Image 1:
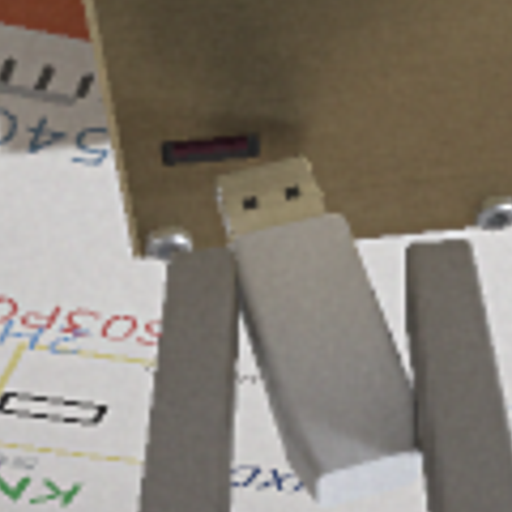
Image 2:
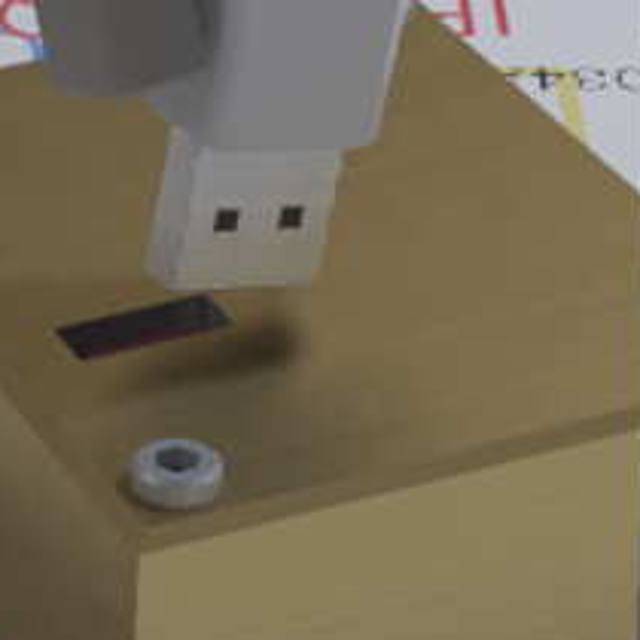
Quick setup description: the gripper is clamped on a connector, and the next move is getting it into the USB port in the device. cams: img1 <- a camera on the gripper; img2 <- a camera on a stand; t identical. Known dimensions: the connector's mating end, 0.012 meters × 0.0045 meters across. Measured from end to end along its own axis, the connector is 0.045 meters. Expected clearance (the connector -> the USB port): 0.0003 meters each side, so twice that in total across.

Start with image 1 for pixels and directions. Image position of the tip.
(260, 176)
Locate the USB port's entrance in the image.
(210, 150)
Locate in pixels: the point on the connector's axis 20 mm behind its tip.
(304, 300)
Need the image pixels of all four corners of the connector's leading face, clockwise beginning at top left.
(212, 175), (305, 153), (306, 176), (215, 198)
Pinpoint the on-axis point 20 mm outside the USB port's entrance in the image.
(220, 283)
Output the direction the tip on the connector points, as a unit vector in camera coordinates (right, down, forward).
[-0.20, -0.66, 0.72]
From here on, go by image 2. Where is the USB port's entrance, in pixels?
(143, 327)
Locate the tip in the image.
(229, 278)
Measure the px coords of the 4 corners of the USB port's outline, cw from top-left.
(51, 328), (205, 292), (236, 325), (81, 362)
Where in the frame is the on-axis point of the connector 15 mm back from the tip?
(268, 86)
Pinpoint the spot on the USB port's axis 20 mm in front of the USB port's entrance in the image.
(153, 85)
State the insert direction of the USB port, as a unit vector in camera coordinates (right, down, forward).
[0.05, 0.80, 0.60]
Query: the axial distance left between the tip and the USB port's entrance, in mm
4
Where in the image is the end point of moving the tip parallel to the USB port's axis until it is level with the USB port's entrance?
(227, 320)
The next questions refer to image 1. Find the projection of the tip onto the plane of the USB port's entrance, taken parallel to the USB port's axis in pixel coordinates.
(257, 153)
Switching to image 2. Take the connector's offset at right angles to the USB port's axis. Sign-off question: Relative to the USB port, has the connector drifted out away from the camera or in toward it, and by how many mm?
Out away from the camera, 1 mm
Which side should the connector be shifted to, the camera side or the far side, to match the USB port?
The camera side, 1 mm.
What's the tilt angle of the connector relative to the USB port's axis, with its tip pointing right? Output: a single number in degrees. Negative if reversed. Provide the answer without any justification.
-8
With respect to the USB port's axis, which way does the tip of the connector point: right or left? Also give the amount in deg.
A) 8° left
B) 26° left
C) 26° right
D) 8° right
A
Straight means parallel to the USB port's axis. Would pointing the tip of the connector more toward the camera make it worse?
Yes
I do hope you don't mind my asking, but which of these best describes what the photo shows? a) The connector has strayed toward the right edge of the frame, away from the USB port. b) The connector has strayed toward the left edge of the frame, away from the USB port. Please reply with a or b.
a
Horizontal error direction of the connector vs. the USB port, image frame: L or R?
R
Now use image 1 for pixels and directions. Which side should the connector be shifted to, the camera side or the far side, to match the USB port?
The camera side, 2 mm.
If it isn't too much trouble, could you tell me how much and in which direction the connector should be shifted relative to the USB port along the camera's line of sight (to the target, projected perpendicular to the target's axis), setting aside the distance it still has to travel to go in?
2 mm toward the camera
